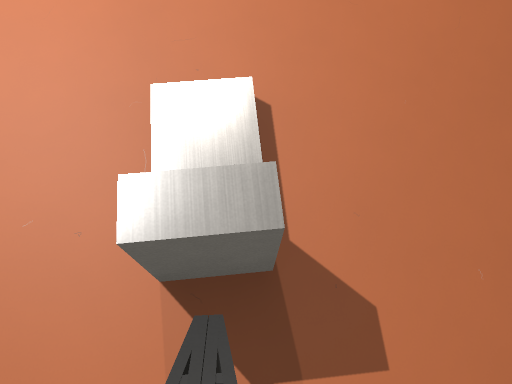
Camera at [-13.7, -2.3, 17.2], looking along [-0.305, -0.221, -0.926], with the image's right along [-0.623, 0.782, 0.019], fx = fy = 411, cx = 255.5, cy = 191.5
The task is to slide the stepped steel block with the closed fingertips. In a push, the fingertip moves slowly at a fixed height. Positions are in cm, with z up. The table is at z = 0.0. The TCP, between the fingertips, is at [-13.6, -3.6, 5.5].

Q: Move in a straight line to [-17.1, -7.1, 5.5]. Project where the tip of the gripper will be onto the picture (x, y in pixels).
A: [197, 166]

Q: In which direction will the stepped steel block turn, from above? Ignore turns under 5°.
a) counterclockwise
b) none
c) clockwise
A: b
